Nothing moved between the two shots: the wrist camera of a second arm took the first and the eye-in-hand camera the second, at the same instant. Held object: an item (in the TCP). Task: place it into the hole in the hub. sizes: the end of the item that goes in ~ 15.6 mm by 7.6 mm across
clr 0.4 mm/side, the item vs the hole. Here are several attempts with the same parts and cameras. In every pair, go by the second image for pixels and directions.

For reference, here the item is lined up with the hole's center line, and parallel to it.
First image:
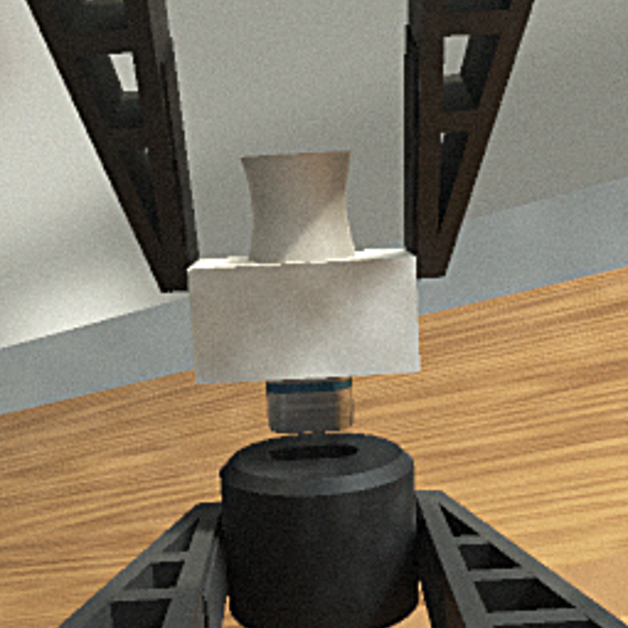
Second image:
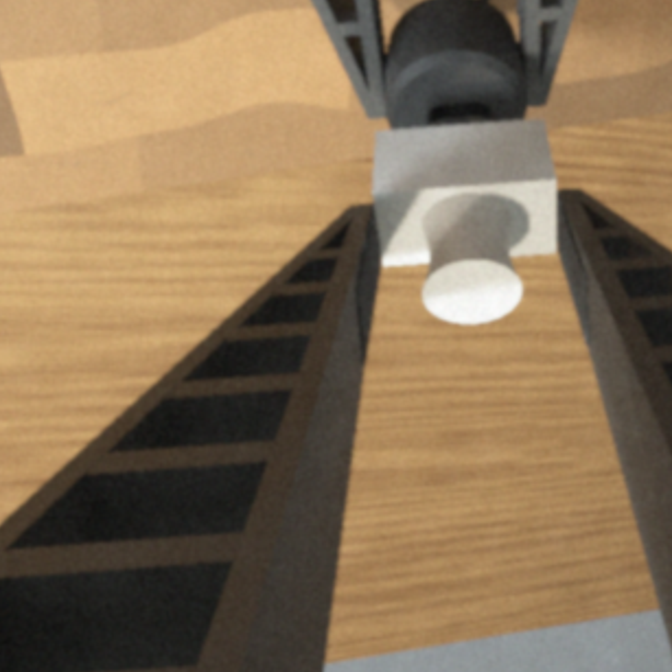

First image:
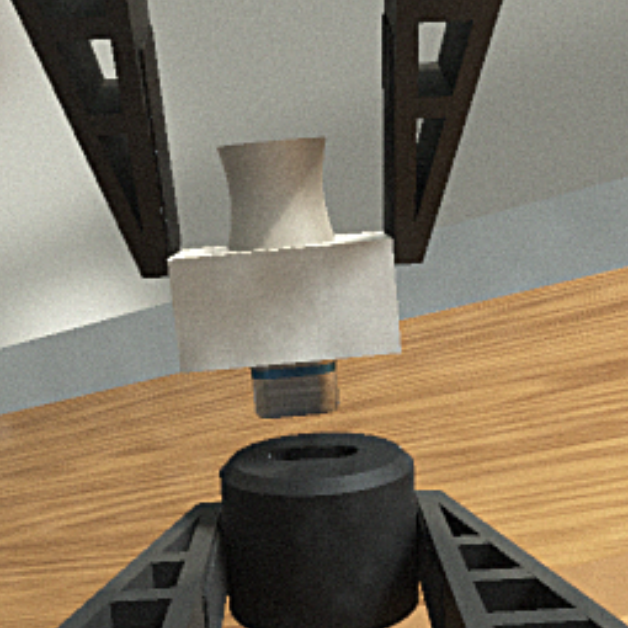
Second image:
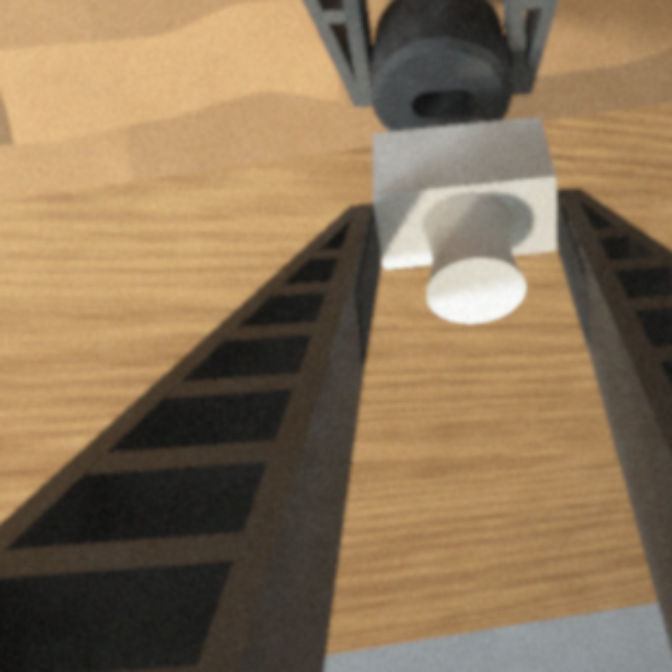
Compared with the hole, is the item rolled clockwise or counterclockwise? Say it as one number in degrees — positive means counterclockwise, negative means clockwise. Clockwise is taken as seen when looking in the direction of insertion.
0.0
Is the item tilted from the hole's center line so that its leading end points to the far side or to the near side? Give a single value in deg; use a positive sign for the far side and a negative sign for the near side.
0.6
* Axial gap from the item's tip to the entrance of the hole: 7.2 mm

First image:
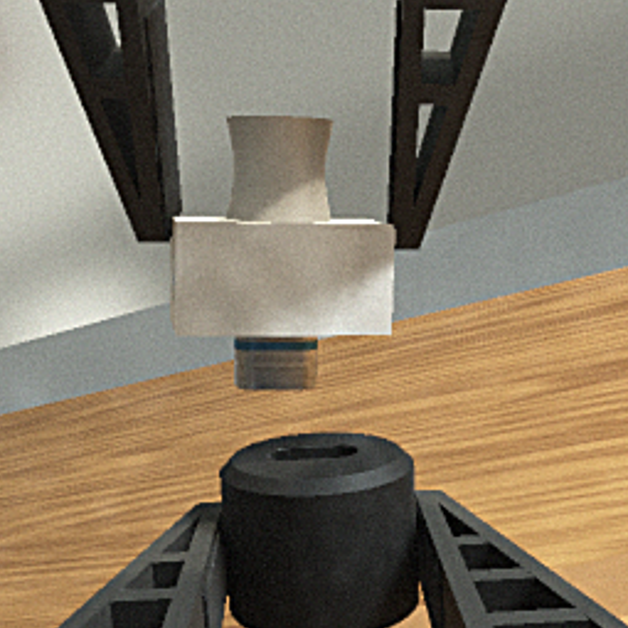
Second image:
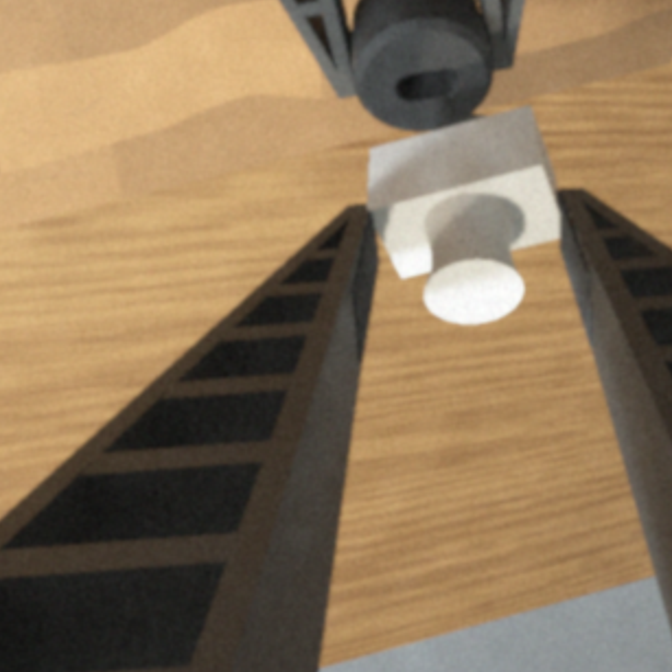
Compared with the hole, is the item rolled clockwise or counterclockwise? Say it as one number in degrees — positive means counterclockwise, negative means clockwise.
10.5
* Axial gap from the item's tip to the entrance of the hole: 11.5 mm

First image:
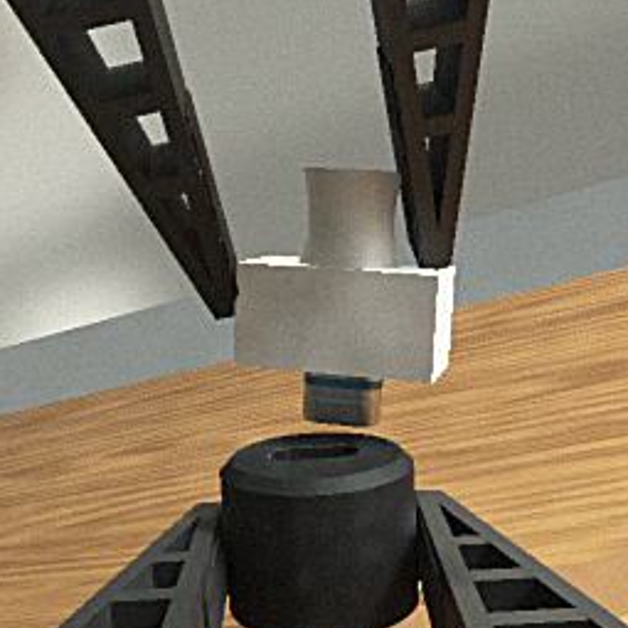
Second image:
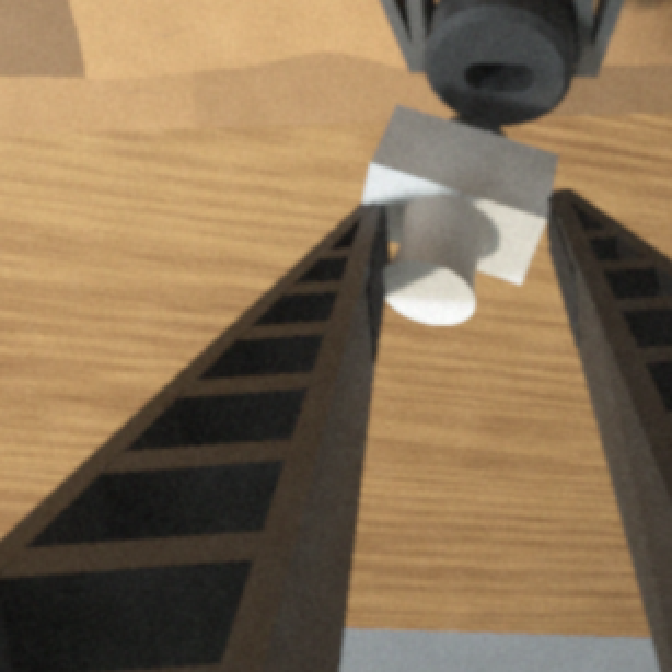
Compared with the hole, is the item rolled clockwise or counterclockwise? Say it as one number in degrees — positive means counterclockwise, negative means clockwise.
-15.6
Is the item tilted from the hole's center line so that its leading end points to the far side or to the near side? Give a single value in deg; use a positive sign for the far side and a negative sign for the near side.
-1.3
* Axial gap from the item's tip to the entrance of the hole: 2.0 mm

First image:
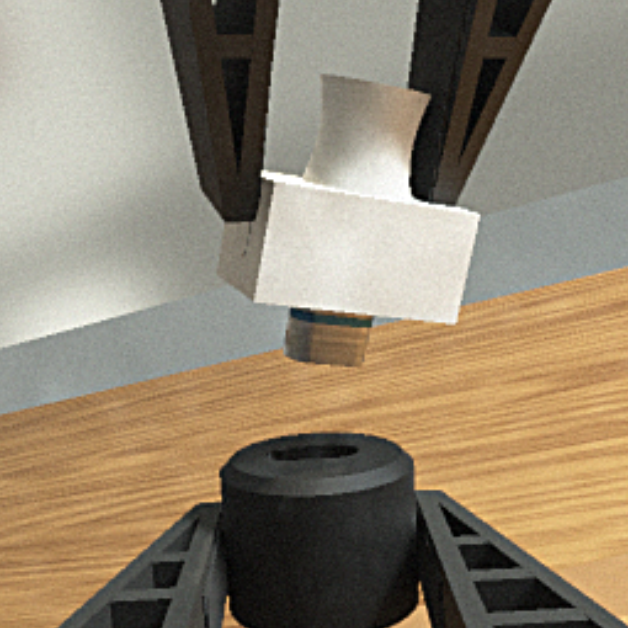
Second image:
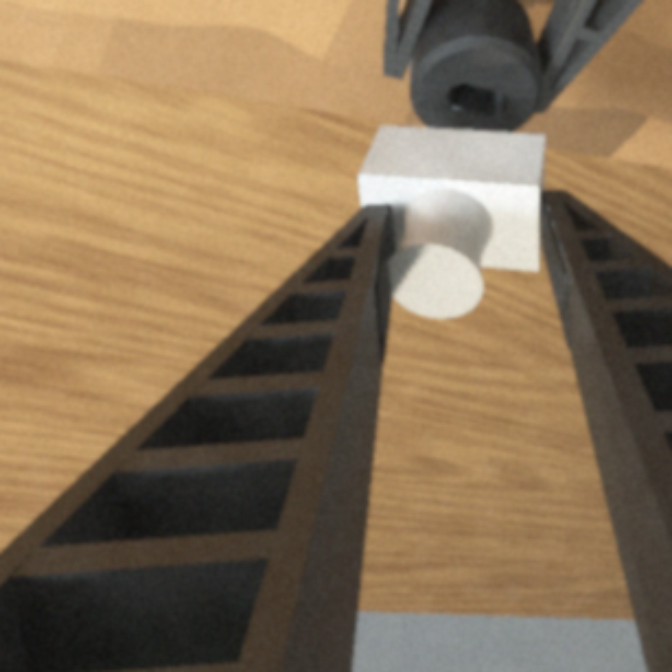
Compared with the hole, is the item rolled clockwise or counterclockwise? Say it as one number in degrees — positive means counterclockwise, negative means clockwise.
21.4
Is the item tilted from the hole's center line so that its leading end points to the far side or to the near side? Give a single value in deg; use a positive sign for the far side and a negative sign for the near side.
8.7
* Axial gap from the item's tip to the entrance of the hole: 17.1 mm

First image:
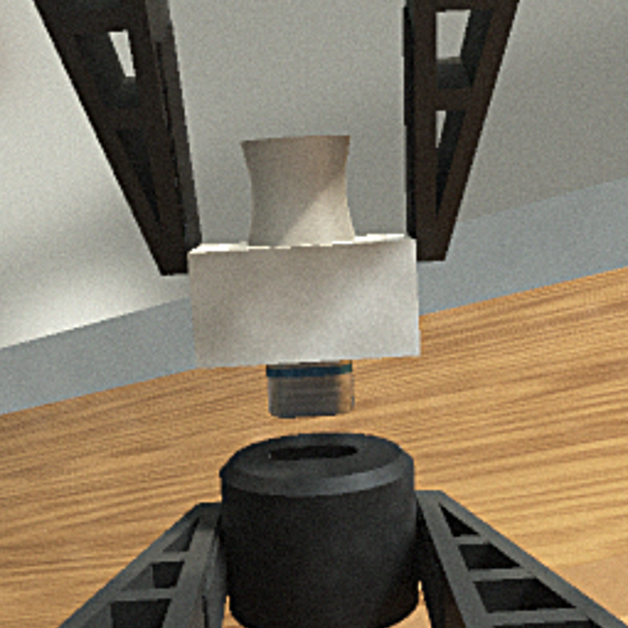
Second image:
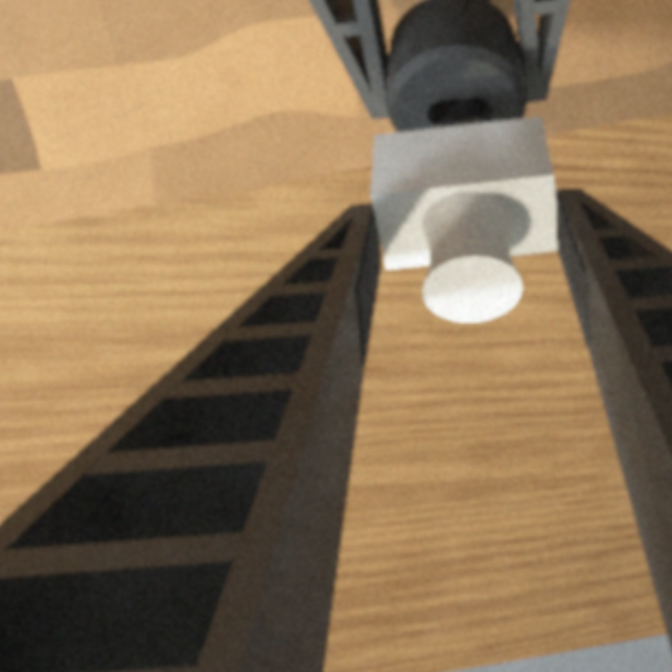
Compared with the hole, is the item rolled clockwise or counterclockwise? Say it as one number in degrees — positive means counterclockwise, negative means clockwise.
0.0
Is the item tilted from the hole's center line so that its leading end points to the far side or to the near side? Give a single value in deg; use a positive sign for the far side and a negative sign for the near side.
-0.2
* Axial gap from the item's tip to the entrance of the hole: 7.4 mm
